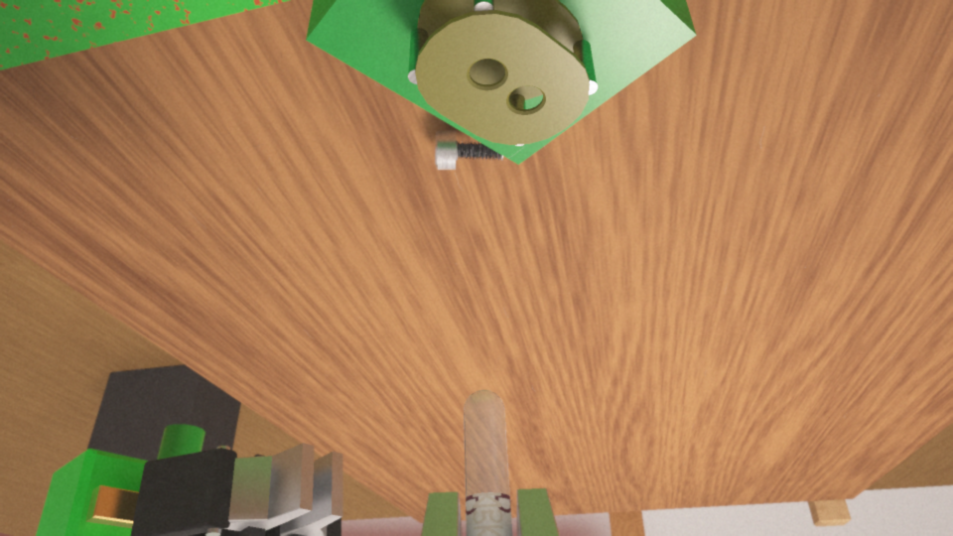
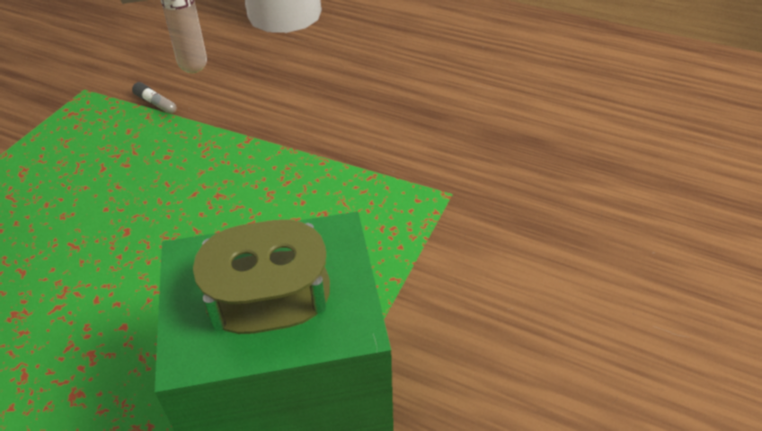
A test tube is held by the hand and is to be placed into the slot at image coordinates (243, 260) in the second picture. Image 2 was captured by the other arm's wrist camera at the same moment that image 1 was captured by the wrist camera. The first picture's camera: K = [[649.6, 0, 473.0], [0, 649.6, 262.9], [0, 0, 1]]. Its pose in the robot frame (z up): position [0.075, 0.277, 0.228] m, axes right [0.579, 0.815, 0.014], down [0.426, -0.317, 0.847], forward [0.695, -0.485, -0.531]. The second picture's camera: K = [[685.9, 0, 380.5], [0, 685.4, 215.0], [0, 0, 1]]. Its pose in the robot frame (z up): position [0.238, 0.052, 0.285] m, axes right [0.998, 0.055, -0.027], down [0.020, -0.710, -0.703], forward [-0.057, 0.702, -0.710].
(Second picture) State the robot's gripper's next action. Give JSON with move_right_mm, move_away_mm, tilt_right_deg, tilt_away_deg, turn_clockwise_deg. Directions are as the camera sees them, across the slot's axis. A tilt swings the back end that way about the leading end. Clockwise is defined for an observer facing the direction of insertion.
{"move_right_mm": 0.0, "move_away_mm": 5.2, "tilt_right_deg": -1, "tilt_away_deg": -1, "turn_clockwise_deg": 0}

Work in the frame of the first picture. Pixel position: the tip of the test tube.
(483, 391)

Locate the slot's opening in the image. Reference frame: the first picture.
(487, 74)

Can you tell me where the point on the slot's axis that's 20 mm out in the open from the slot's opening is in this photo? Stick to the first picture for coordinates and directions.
(489, 131)

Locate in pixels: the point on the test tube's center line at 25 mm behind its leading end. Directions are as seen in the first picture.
(489, 526)

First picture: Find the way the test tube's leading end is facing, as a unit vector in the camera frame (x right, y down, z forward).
[-0.03, -0.85, 0.53]

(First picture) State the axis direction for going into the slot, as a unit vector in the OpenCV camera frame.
[-0.01, -0.85, 0.53]

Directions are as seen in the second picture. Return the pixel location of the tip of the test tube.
(194, 70)

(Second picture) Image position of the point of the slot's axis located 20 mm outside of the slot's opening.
(233, 222)

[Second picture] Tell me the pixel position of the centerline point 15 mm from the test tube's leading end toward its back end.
(182, 20)

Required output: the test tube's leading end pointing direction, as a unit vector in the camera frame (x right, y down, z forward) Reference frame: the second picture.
[0.01, 0.71, 0.70]

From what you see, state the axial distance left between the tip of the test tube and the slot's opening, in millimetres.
84.8 mm

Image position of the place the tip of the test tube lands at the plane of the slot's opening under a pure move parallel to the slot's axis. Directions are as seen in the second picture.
(246, 270)

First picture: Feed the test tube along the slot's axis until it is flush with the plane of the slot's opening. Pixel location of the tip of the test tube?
(476, 87)
